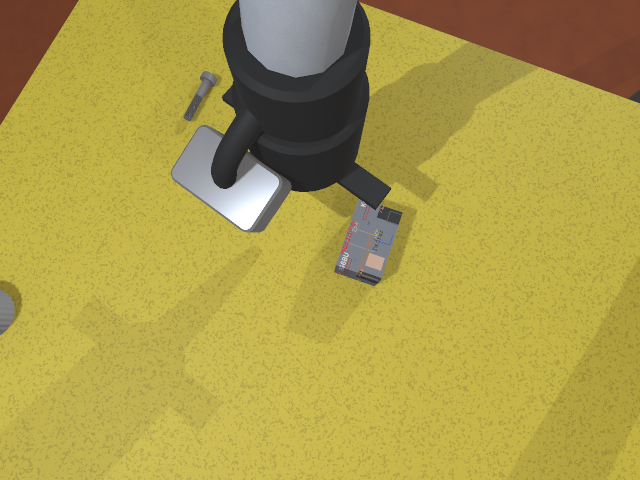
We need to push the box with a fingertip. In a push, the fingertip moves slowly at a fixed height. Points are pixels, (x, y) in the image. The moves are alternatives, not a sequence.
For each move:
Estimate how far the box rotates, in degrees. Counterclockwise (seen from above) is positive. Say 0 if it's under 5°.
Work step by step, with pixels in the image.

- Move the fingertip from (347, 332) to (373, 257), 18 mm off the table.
Center of mass: (366, 243)
Looking along the push, its line passes 9 mm right of the center of mass.
Pushing on the right turns it counterclockwise.
Answer: 8

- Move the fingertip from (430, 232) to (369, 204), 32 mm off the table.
Center of mass: (366, 243)
Looking along the push, its line passes 30 mm right of the center of mass.
Pushing on the right turns it counterclockwise.
Answer: 43

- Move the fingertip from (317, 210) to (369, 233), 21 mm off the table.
Center of mass: (366, 243)
Looking along the push, its line passes 10 mm left of the center of mass.
Pushing on the left turns it clockwise.
Answer: -31

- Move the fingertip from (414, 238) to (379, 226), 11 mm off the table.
Center of mass: (366, 243)
Looking along the push, its line passes 21 mm right of the center of mass.
Pushing on the right turns it counterclockwise.
Answer: 33

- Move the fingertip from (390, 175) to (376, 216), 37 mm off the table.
Center of mass: (366, 243)
The line of the push goes through the center of mass.
That leaves almost no lever to turn it.
Answer: 0
